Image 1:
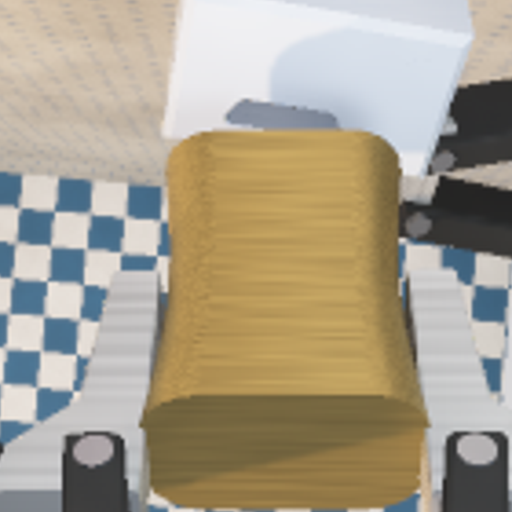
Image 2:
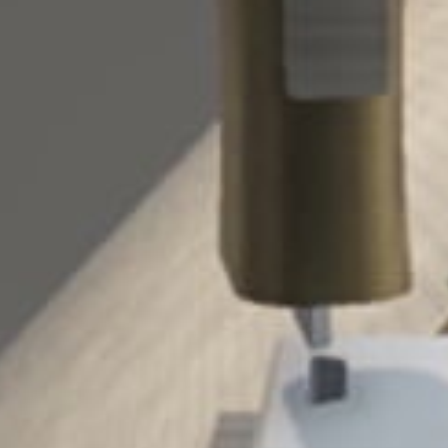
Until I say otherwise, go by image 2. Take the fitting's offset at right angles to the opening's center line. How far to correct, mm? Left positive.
-1.8 mm
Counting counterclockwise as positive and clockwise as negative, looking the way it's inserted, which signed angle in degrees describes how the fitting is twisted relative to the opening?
12°
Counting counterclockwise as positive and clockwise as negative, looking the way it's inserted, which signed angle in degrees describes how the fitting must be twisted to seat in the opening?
-12°
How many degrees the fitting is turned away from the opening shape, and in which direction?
12° counterclockwise
